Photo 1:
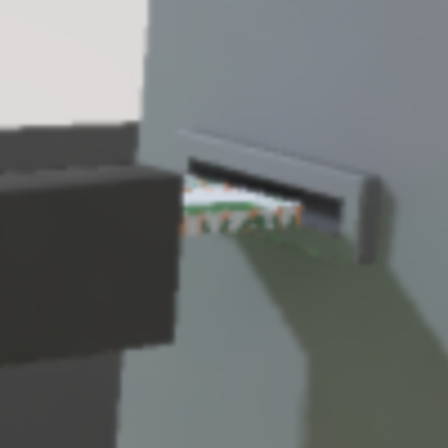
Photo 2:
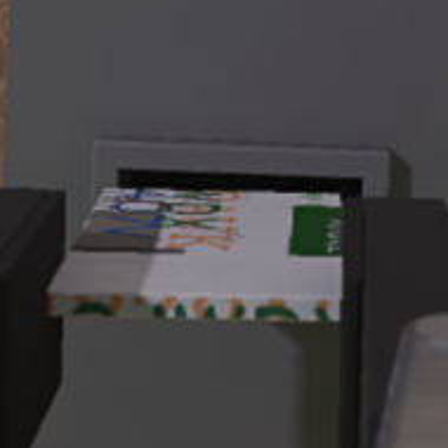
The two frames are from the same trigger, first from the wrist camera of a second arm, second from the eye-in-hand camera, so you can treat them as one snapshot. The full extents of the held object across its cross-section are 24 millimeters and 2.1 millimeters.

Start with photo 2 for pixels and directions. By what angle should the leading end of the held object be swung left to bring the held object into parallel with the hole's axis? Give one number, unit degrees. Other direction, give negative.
-0.3

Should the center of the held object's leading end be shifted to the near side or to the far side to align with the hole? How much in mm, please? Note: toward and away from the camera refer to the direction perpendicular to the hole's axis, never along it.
1 mm to the near side

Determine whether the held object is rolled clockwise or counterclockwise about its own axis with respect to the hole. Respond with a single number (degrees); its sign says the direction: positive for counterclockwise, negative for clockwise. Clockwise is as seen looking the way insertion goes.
+0.9
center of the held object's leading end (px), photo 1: x=228, y=196
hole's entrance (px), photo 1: x=262, y=195
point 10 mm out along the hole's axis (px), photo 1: x=189, y=201
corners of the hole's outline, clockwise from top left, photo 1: x=189, y=158, x=342, y=200, x=339, y=234, x=186, y=190
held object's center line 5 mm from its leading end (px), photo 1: x=192, y=198
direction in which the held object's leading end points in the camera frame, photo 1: [0.84, -0.11, 0.54]
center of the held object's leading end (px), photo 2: x=222, y=201
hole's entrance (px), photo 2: x=240, y=191
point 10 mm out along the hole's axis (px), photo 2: x=234, y=218
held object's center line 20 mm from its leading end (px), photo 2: x=206, y=261
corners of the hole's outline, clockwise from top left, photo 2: x=119, y=169, x=363, y=179, x=362, y=213, x=117, y=204
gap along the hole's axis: 3 mm
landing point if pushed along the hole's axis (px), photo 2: x=224, y=192
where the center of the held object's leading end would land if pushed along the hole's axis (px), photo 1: x=251, y=194

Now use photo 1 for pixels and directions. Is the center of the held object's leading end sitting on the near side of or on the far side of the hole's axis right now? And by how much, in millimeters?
2 mm to the far side
